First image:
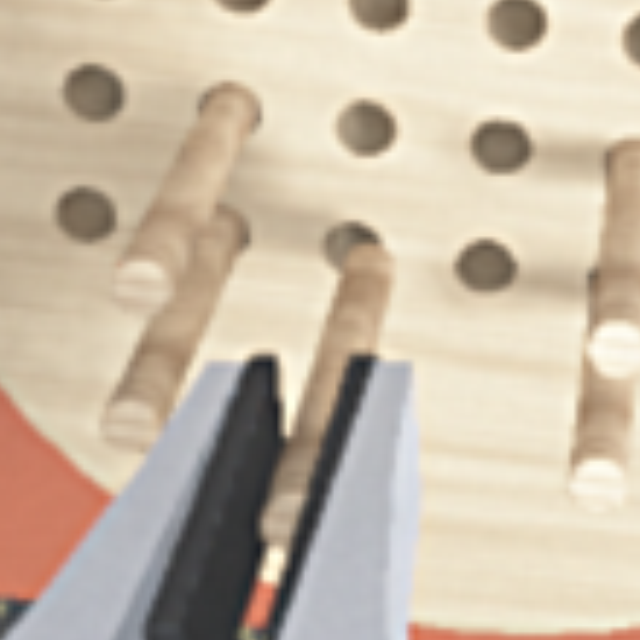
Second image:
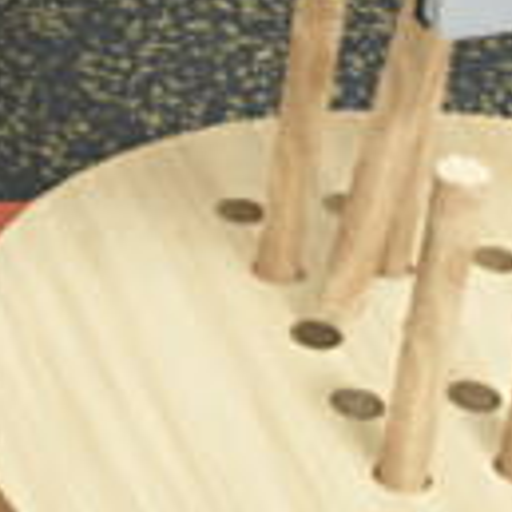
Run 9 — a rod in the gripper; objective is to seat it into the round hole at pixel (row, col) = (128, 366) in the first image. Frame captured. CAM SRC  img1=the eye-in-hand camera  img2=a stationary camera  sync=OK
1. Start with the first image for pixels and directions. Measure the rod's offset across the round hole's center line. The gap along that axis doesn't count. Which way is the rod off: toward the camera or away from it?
Away from the camera, 10.1 mm.
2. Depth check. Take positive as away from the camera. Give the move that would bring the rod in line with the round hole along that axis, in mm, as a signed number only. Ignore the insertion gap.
-10.1
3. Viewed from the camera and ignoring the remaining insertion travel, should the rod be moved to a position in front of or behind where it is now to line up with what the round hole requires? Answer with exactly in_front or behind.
in_front
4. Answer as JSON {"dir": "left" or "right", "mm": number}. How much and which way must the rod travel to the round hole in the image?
{"dir": "left", "mm": 4.2}
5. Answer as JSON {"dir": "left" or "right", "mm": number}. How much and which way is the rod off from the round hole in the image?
{"dir": "right", "mm": 4.2}
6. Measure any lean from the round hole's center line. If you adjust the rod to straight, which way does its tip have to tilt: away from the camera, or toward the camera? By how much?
Toward the camera, 5.3 degrees
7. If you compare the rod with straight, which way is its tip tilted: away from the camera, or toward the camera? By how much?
Away from the camera, 5.3 degrees
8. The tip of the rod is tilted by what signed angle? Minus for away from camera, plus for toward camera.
-5.3°
